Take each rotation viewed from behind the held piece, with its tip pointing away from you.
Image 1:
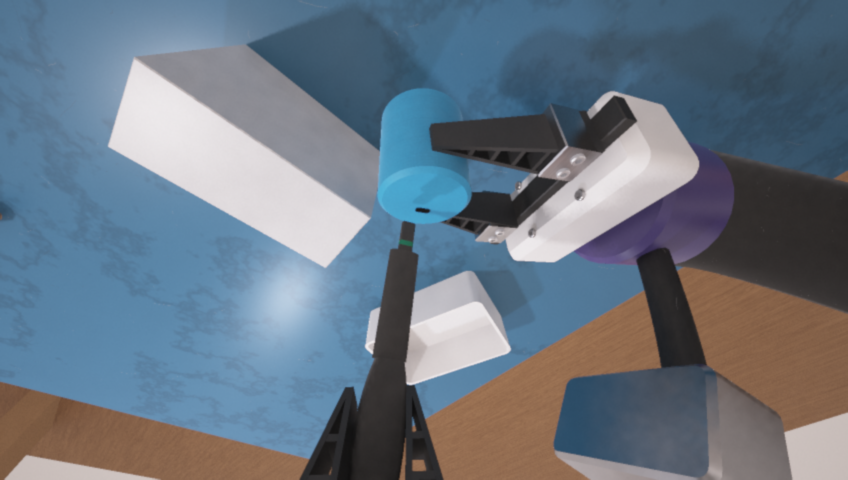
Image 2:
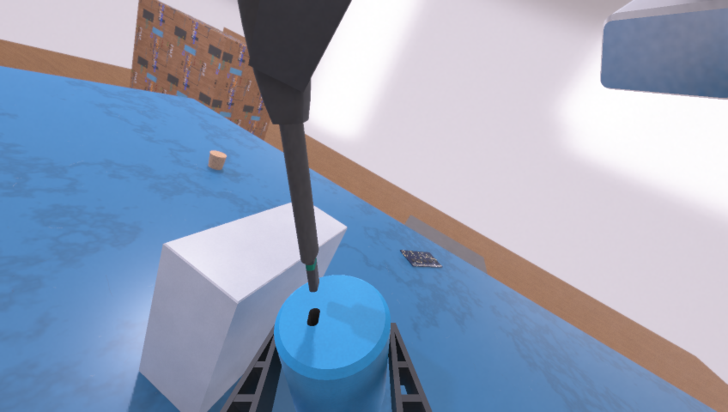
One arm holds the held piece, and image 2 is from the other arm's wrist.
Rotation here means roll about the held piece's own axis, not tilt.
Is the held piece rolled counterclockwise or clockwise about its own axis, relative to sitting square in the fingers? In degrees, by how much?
clockwise, 16°

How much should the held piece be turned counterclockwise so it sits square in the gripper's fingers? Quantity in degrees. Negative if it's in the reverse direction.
16

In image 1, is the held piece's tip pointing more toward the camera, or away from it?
away
